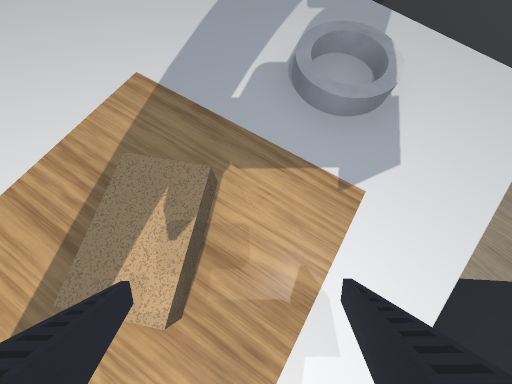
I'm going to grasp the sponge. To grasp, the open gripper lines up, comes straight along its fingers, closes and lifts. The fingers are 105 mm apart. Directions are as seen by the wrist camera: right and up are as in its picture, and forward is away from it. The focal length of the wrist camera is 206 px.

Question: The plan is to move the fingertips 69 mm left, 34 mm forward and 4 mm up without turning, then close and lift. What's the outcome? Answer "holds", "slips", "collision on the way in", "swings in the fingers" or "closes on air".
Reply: holds

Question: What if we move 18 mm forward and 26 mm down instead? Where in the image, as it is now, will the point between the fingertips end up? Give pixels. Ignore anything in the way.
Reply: (239, 320)

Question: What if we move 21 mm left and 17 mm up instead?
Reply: (195, 257)

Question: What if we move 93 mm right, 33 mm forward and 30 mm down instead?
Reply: (382, 312)
